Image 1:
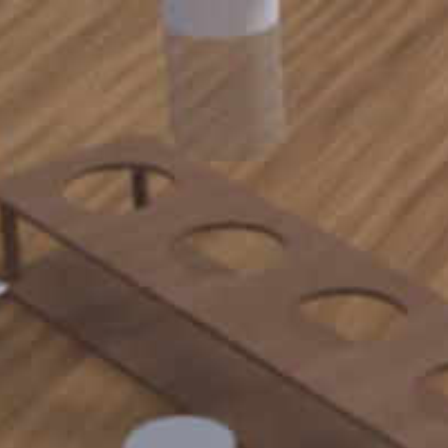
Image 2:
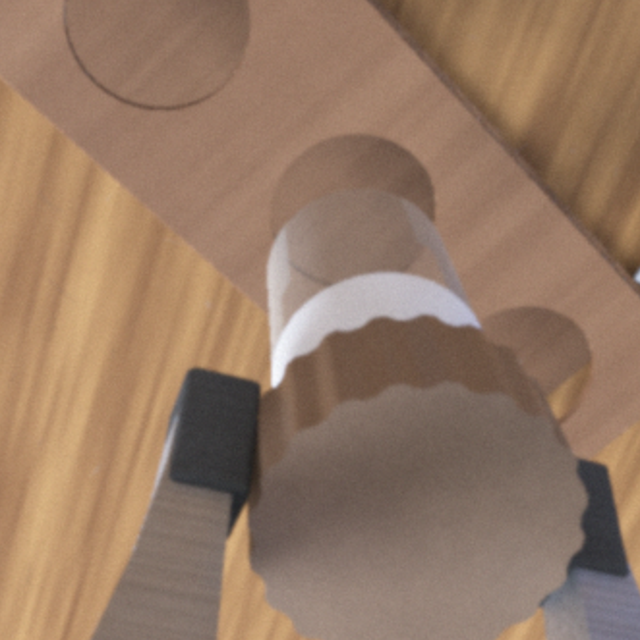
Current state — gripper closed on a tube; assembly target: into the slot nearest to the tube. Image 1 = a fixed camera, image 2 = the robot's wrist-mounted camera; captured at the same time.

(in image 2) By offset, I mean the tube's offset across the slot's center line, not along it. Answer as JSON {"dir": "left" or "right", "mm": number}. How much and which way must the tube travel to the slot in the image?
{"dir": "right", "mm": 1.9}

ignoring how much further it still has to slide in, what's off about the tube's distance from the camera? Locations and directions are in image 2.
it's too close
